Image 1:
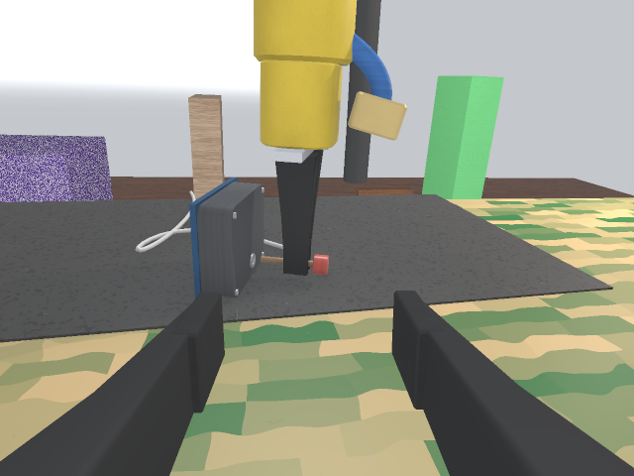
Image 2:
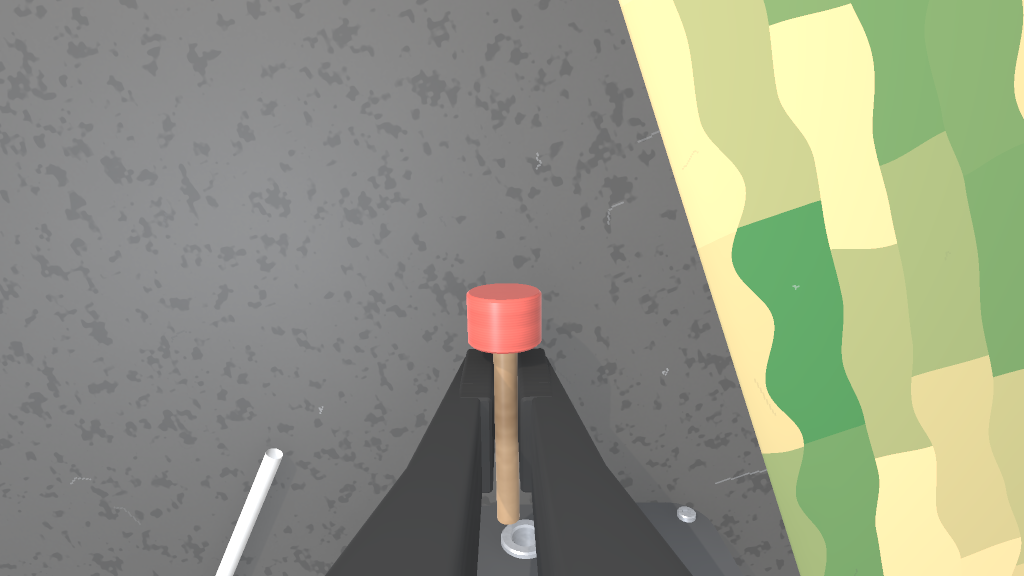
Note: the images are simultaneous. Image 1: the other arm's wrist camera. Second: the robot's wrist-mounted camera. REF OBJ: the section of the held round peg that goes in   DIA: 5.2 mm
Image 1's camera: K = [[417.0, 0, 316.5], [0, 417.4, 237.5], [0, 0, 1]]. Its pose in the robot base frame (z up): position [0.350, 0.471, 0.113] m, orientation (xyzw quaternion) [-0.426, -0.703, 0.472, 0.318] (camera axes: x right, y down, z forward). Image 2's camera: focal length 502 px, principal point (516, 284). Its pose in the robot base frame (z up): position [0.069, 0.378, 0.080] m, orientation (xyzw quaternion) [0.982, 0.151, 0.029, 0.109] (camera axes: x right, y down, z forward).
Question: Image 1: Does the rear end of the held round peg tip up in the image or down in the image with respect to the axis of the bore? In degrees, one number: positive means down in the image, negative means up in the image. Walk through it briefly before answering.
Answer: Leading end at (261, 259)
50 mm back along its center line: (323, 264)
If it were straight, that would be at (323, 265)
The difference has a component of 0.3 px up in the image
At about 1.28 px/mm, that's 0.3 / 1.28 = 0.2 mm
Its rear end leans asin(0.2 / 50) = 0° that way
Final answer: 0
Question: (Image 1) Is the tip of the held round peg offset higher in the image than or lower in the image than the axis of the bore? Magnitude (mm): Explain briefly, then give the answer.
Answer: Leading end at (261, 259), bore at (253, 260)
Gap along the axis ≈ 5.1 mm
Pushed straight in, it lands at (255, 258)
Its miss has a component of 2.4 px up in the image
Scale that way ≈ 1.27 px/mm
Offset = 2.4 / 1.27 = 1.9 mm
Final answer: 1.9 mm higher
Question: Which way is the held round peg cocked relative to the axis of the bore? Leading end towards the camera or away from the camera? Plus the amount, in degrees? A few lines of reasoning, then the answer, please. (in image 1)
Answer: If it were straight, the held round peg would be seen about 76° from end-on
It's seen about 77° from end-on
Its rear end leans 77 - 76 = 1° away from the camera, so its leading end points towards the camera
Final answer: 1 deg towards
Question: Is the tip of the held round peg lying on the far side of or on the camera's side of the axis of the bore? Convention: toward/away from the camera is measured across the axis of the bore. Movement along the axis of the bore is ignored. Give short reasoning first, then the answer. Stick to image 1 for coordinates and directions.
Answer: Image 1: leading end at (261, 259), bore at (253, 260)
Image 2: leading end at (508, 516), bore at (525, 535)
Let g be the gap along the axis, d the offset away from image 1's camera, and s the offset downward in image 1
s ≈ -1.9 mm
In image 1 it looks 5.9 mm out along the axis: 0.97 g + 0.26 d = 5.9
In image 2 it looks -3.9 mm across the axis (right is positive): -0.93 d + 0.38 s = -3.9
Solving: g = 5.2 mm, d = 3.4 mm
Final answer: far side
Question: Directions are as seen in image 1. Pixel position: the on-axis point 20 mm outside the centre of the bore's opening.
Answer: (278, 263)
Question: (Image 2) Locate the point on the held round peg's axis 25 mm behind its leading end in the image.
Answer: (506, 416)
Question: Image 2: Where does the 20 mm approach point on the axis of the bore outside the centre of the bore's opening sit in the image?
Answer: (525, 457)
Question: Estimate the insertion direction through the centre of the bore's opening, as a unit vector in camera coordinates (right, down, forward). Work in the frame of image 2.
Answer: [0.00, 0.97, 0.22]
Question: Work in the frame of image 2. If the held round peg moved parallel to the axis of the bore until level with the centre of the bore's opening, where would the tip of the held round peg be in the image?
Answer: (508, 536)
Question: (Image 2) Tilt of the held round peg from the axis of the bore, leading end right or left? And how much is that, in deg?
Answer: 1 deg right
